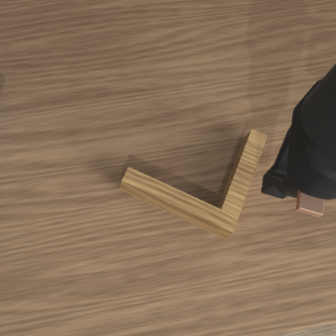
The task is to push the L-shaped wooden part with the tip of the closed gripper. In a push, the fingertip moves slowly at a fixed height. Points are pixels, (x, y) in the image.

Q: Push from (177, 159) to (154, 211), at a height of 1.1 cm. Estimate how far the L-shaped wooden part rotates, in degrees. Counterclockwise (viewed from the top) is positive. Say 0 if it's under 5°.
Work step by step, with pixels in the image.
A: In the image, it goes mostly down.
The center of mass is at (207, 189).
The push's line passes left of the center of mass.
Pushing down, left of the center of mass, turns it counterclockwise.
Answer: 21
